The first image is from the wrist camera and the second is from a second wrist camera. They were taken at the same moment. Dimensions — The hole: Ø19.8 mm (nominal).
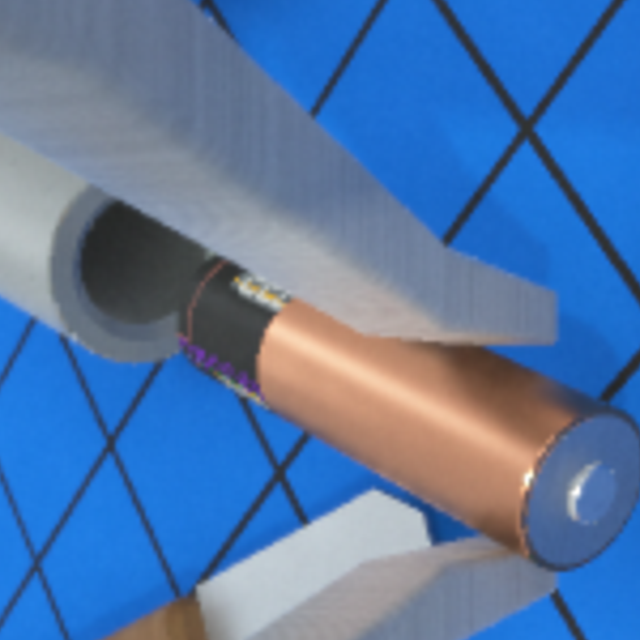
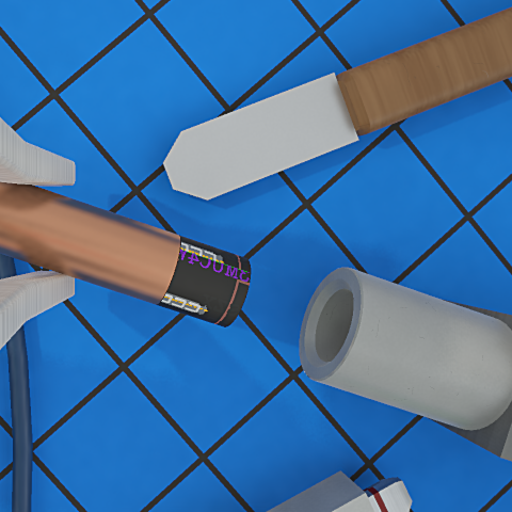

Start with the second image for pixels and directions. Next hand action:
Move the held part 2.8 mm away from the camera. Then slide it straight in.
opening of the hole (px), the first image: [152, 262]
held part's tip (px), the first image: [238, 312]
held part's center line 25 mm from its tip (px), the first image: [353, 371]
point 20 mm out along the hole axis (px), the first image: [229, 301]
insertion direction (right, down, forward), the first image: [-0.72, -0.33, 0.61]
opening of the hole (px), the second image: [327, 322]
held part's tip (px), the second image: [235, 292]
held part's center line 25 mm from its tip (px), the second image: [142, 261]
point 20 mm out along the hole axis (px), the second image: [257, 298]
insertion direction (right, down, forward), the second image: [0.94, 0.32, 0.10]
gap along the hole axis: 26.7 mm
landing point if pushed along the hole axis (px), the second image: [332, 325]
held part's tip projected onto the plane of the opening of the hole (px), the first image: [134, 259]
